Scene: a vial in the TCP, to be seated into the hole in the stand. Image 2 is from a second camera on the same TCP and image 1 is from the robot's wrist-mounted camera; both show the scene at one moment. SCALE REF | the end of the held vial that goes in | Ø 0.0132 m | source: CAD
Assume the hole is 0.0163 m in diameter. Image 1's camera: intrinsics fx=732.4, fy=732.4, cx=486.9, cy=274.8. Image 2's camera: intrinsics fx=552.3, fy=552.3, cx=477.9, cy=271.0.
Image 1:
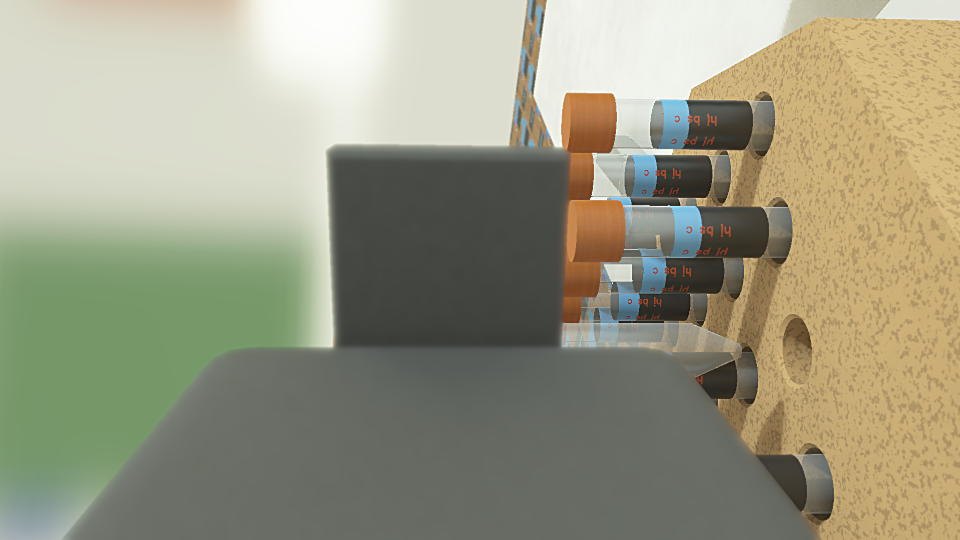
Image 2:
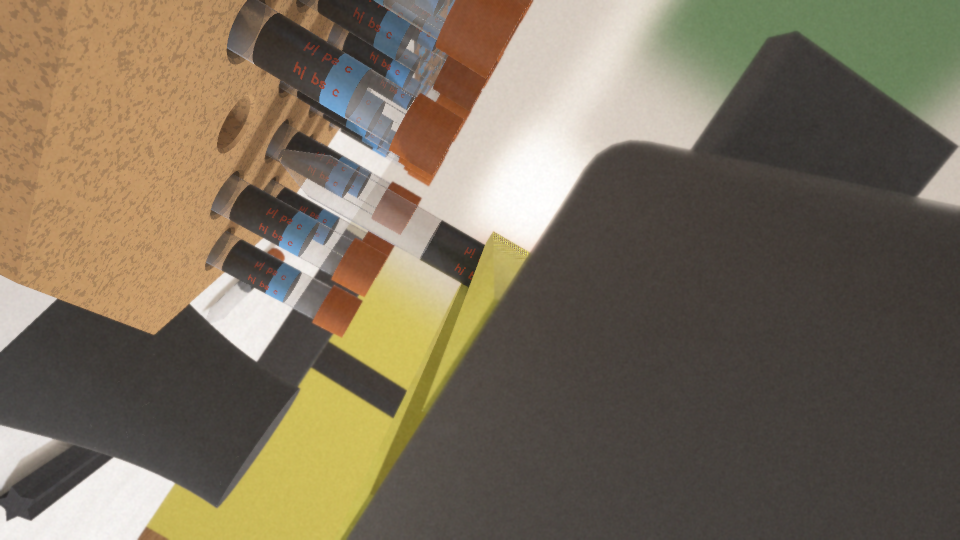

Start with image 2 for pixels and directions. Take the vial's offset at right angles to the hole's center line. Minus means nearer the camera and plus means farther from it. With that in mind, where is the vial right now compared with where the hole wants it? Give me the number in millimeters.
-1.4 mm

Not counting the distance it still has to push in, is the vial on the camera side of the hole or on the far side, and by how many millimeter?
On the camera side, 1.4 mm.

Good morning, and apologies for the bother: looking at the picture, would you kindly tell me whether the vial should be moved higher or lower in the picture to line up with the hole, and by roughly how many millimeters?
Higher, by 1.1 mm

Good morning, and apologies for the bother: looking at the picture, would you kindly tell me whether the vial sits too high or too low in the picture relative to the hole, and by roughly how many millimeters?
Too low, by 1.1 mm

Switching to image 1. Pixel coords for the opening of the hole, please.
[793, 351]

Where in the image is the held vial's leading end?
[739, 350]

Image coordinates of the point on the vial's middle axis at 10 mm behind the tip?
[698, 350]

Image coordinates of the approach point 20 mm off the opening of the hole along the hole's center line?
[713, 351]

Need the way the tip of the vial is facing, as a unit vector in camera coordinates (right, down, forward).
[1.00, 0.00, 0.06]

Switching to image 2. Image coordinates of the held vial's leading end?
[281, 154]

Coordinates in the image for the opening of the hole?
[236, 124]

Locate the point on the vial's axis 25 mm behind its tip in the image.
[361, 200]

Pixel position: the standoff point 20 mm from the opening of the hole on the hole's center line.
[302, 162]

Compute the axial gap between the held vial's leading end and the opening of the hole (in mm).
14.3

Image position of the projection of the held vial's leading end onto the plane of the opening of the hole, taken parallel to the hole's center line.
[233, 127]

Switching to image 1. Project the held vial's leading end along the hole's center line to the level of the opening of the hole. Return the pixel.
[797, 350]

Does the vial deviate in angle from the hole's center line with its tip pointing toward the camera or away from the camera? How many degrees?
0°

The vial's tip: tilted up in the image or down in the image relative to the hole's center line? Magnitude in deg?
0°
